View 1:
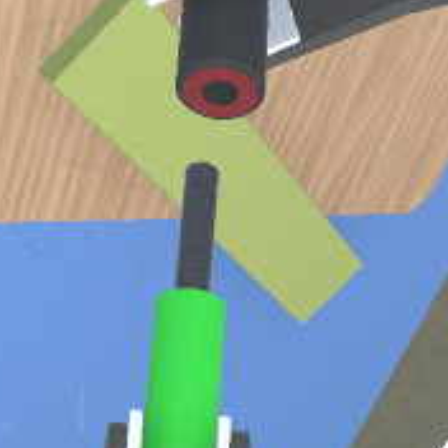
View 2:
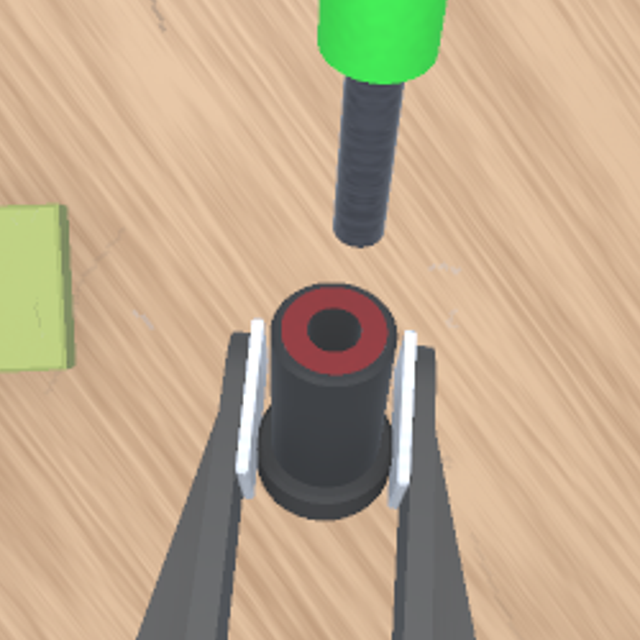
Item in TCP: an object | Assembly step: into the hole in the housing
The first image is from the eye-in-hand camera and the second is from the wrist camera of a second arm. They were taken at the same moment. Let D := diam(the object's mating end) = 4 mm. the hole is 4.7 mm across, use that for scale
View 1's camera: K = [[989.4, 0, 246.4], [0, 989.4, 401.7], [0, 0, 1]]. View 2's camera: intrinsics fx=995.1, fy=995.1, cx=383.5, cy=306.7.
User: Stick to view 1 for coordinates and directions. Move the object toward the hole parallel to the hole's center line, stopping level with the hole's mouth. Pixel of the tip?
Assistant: [207, 88]

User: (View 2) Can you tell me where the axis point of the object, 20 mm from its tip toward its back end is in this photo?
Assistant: [381, 17]

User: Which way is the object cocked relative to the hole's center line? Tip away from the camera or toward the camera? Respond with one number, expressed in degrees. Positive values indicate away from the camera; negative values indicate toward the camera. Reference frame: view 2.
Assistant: -1

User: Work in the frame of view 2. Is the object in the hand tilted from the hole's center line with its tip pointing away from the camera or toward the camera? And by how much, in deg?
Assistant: toward, 1°

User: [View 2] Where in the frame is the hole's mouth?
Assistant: [334, 329]

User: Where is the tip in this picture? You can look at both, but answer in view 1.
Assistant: [202, 168]

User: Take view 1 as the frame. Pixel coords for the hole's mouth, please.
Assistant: [220, 93]

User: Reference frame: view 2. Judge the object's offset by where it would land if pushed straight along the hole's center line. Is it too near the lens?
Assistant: No

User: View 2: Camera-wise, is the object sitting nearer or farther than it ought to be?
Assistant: farther

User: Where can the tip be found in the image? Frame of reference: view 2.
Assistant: [358, 233]

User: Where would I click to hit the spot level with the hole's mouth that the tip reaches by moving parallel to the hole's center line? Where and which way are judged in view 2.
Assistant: [349, 320]

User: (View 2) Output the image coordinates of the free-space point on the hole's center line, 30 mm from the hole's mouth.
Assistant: [356, 50]

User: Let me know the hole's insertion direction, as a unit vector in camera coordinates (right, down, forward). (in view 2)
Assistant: [-0.08, 0.59, 0.80]
